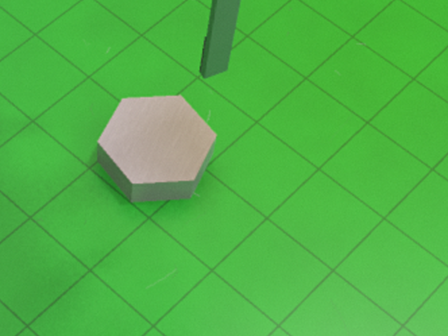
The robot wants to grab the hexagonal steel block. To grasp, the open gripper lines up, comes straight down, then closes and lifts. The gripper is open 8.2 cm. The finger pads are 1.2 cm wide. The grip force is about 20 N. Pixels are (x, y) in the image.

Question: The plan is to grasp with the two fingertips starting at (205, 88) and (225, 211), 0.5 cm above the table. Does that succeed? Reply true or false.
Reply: false
